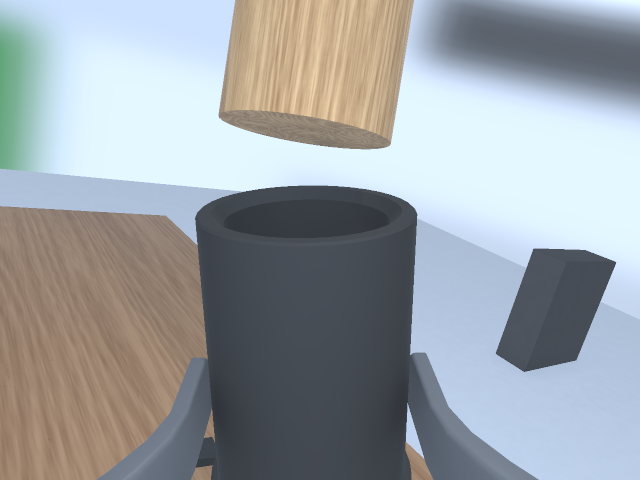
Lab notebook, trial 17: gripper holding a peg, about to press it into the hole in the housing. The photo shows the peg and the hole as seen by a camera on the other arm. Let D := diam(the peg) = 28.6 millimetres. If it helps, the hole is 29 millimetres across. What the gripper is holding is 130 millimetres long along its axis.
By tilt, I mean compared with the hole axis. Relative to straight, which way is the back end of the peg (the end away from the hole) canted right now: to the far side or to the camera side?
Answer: Far side

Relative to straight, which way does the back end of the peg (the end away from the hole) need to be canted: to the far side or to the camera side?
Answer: Camera side

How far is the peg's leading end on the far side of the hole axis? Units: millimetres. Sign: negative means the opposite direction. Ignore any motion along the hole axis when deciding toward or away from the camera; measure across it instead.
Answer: 0.0

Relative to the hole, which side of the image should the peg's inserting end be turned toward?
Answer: Right

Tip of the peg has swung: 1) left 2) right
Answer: 1
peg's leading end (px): (305, 132)
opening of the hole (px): (306, 208)
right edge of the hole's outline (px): (389, 207)
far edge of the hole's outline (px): (306, 189)
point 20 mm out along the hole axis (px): (304, 89)
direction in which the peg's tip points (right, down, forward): [-0.15, 0.99, 0.05]
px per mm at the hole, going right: 5.7
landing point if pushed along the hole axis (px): (306, 208)
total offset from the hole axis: 0.0 mm
